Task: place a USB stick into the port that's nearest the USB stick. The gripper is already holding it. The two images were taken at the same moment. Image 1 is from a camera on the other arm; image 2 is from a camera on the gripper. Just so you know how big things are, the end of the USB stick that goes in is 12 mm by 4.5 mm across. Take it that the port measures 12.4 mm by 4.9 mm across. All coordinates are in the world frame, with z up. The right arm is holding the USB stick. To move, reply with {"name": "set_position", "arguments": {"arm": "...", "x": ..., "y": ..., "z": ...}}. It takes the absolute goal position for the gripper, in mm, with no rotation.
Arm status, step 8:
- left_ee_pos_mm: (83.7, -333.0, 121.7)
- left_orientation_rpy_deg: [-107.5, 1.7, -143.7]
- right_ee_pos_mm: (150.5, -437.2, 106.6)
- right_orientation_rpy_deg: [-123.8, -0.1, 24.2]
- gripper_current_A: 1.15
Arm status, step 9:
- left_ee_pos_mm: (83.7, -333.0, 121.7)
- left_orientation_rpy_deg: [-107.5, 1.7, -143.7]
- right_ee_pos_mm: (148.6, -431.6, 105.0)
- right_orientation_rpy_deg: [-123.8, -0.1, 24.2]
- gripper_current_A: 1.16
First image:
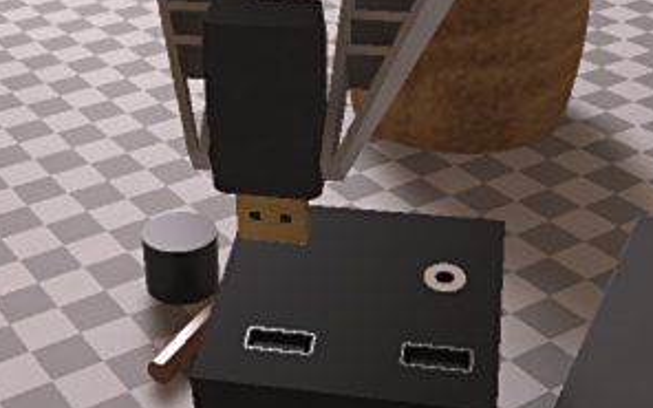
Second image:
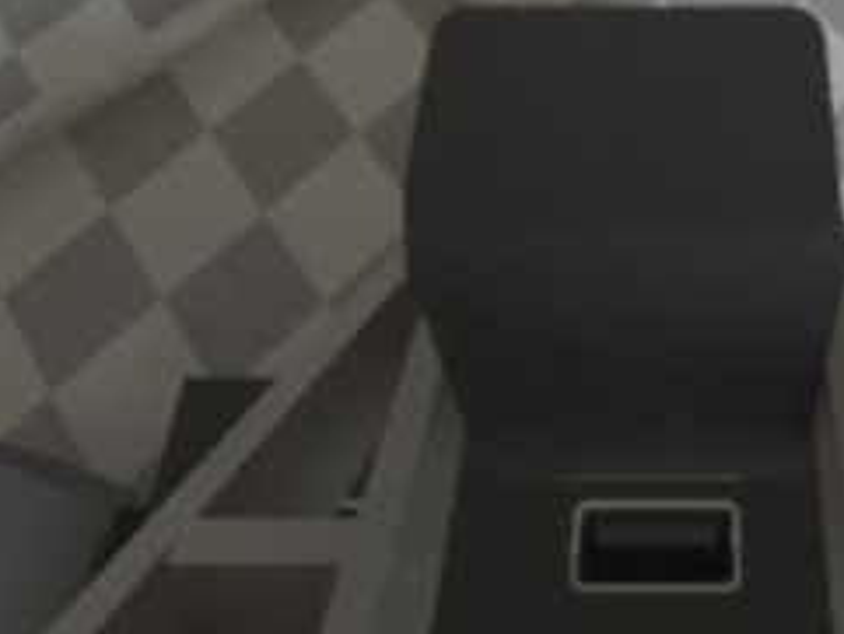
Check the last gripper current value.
1.16 A
